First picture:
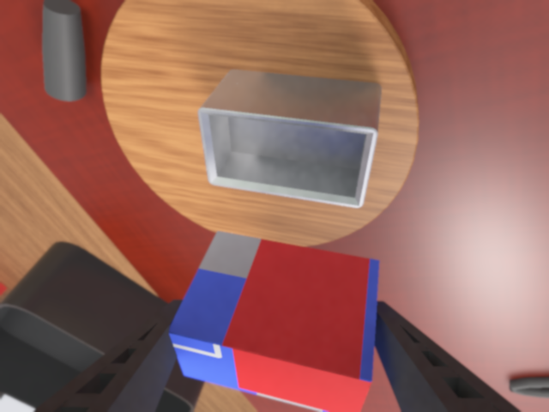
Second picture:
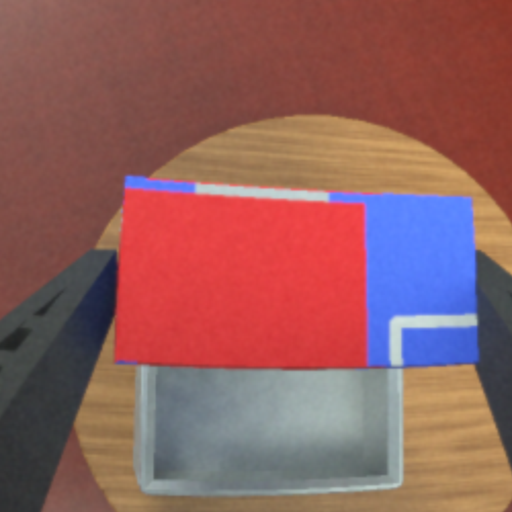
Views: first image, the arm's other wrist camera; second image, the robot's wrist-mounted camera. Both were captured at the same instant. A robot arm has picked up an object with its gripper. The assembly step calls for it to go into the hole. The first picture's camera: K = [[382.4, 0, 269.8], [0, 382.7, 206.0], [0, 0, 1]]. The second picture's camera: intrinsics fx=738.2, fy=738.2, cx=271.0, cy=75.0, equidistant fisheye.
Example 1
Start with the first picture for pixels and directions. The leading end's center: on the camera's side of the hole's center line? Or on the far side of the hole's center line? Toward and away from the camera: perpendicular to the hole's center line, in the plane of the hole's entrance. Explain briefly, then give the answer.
The first picture: leading end at (294, 269), hole at (282, 160)
The second picture: leading end at (256, 302), hole at (277, 423)
Let g be the gap along the axis, d the offset away from the first picture's camera, and s the offset to the right in the first picture
s ≈ 13.9 mm
In the first picture it looks 29.9 mm out along the axis: 0.61 g + 0.79 d - 0.07 s = 29.9
In the second picture it looks -19.0 mm across the axis (down is positive): -1.0 d + 0.09 s = -19.0
Solving: g = 24.4 mm, d = 20.3 mm
So: Far side
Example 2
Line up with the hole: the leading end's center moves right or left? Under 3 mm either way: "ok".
Left
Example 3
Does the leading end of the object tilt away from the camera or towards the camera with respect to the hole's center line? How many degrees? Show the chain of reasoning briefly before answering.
If it were straight, the object would be seen about 52° from end-on
It's seen about 52° from end-on
Its back end leans 52 - 52 = 0°
So: 0°
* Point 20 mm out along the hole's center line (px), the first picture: (266, 201)
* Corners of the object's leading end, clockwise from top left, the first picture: (217, 229), (379, 259), (366, 306), (224, 277)
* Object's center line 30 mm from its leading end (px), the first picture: (270, 360)
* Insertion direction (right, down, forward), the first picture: [0.25, -0.66, 0.71]
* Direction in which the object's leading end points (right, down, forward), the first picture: [0.25, -0.66, 0.71]
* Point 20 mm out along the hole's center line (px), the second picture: (302, 430)
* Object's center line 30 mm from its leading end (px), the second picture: (300, 281)
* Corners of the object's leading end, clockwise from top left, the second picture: (120, 226), (385, 241), (388, 369), (113, 363)
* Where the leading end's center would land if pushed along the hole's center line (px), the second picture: (232, 313)
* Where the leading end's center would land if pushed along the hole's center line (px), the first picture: (308, 216)
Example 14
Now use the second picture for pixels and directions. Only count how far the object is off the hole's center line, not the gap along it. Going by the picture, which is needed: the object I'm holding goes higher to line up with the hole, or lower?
lower
